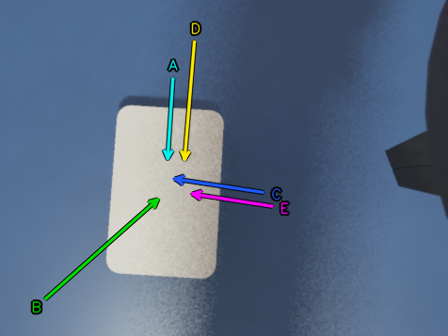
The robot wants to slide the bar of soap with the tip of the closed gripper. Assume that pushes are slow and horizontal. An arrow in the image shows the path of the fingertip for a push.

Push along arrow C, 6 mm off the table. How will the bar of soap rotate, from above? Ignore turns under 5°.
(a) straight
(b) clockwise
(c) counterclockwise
c
